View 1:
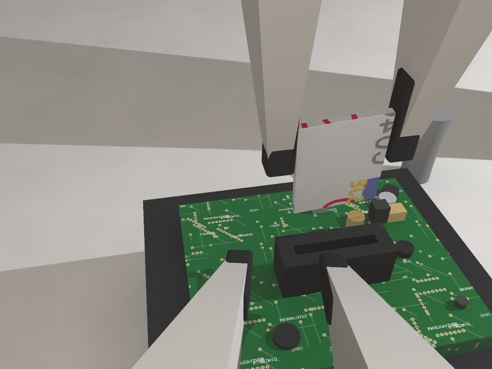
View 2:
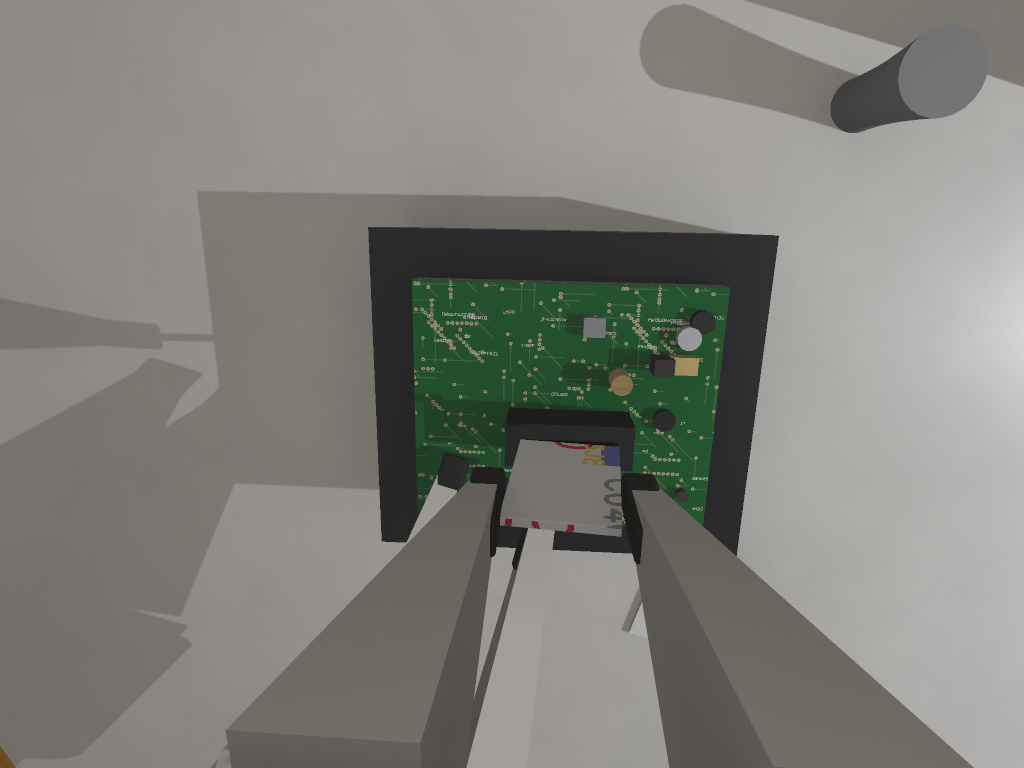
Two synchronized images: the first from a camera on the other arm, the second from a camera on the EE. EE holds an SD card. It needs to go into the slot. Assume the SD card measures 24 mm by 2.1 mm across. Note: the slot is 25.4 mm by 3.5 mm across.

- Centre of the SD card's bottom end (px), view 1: (333, 203)
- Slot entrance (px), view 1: (335, 243)
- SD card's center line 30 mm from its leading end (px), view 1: (344, 124)
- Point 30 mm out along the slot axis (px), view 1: (350, 162)
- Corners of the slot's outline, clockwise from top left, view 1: (292, 245), (373, 233), (378, 242), (296, 254)
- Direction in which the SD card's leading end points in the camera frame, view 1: [0.05, 0.66, 0.75]
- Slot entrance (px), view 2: (569, 447)
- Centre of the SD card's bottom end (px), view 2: (569, 446)
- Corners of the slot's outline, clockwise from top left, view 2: (521, 439), (617, 443), (616, 455), (521, 451)
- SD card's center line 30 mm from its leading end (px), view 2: (560, 520)
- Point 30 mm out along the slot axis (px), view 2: (573, 497)
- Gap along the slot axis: 12 mm
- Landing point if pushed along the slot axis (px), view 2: (567, 430)
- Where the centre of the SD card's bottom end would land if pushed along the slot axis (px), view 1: (328, 232)

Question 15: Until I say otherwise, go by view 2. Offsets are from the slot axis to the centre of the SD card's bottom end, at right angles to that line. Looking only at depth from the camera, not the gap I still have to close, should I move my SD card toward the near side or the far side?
Toward the far side.

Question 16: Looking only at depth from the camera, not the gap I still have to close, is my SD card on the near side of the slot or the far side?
It's on the near side.

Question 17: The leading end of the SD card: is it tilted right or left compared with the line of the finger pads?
Right

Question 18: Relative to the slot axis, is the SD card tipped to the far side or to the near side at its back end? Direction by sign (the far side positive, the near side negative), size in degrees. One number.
8

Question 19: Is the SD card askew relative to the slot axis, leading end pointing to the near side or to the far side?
Near side

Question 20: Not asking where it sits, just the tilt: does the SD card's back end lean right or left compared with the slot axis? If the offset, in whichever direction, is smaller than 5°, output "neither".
Left

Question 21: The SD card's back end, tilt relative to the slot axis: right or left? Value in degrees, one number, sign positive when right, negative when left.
-6
